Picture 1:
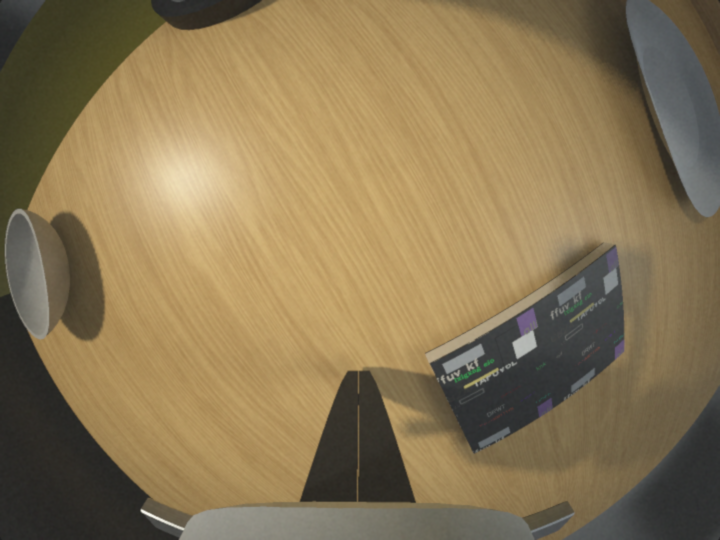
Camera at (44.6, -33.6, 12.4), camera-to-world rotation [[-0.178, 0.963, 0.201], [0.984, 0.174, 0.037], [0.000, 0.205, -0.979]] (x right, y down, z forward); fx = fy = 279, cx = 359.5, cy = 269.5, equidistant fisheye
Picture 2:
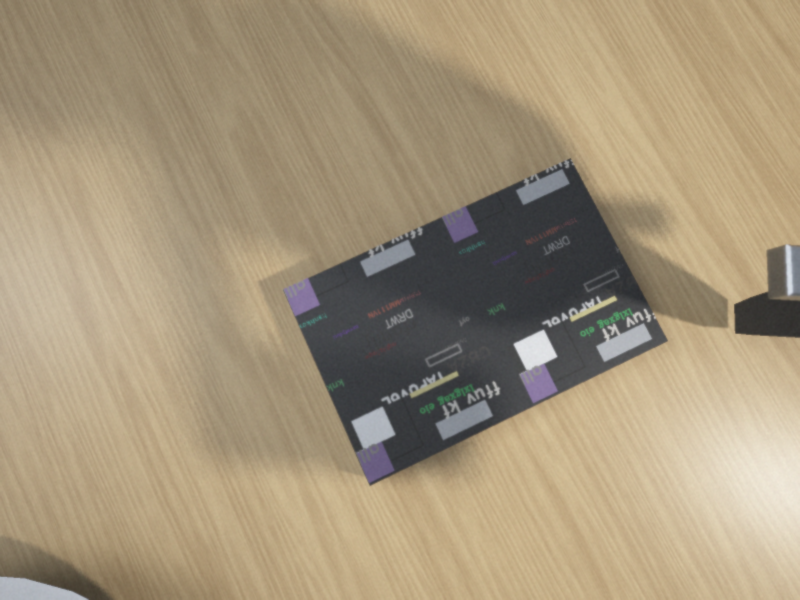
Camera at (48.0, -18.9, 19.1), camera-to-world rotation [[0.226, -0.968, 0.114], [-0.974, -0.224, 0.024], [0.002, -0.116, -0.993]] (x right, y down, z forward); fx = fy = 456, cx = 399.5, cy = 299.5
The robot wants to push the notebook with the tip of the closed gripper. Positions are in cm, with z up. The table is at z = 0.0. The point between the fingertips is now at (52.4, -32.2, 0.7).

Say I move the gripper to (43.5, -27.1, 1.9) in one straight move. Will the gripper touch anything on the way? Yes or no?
No
